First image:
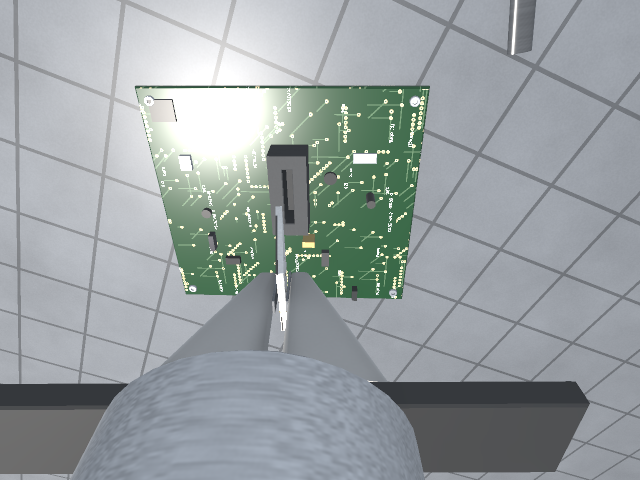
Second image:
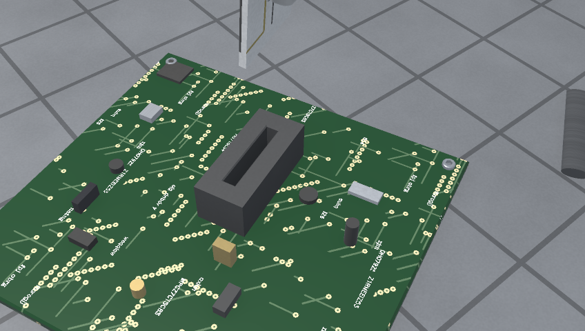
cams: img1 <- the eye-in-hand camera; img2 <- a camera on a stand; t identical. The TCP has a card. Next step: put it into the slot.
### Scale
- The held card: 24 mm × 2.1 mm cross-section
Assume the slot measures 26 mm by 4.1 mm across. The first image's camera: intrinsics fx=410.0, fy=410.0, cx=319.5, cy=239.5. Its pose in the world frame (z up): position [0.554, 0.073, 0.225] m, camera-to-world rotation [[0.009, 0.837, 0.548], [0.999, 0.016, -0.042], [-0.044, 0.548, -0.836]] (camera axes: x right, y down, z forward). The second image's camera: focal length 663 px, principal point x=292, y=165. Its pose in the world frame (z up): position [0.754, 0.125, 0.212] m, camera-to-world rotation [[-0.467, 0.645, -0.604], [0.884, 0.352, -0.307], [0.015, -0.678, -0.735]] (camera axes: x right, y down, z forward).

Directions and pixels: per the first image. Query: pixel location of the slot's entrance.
x=288, y=198
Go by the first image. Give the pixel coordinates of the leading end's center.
x=281, y=234
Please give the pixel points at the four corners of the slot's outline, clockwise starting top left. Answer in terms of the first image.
x=281, y=170, x=291, y=170, x=294, y=223, x=285, y=223
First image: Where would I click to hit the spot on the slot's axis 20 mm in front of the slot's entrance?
x=282, y=221
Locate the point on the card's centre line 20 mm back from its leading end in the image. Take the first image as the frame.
x=281, y=275
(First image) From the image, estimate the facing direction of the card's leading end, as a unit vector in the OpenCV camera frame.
[-0.09, -0.63, 0.77]
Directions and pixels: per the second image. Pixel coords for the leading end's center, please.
x=265, y=39
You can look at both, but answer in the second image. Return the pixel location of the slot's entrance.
x=251, y=154
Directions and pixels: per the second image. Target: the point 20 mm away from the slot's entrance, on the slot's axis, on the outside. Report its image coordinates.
x=249, y=105
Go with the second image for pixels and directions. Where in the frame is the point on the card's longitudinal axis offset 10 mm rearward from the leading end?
x=267, y=10
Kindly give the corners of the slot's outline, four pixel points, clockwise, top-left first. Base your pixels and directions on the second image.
x=266, y=125, x=278, y=130, x=235, y=185, x=223, y=180
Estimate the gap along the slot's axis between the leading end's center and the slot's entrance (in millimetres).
39.2 mm
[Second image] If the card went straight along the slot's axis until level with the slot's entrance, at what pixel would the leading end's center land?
x=267, y=143
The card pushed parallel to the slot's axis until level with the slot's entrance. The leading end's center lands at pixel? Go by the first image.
x=292, y=185
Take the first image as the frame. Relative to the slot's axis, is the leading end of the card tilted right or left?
Left
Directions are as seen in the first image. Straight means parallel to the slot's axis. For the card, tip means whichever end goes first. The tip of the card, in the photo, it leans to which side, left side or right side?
left
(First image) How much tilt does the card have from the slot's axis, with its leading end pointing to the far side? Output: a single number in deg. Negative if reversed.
-4
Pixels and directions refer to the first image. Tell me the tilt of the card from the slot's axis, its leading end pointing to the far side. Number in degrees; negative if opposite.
-4
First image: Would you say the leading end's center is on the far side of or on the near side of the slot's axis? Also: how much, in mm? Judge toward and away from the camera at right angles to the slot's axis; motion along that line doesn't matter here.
Near side, 6.6 mm
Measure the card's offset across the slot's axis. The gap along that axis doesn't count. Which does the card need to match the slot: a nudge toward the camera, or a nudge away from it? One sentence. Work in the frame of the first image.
It needs a nudge away from the camera.
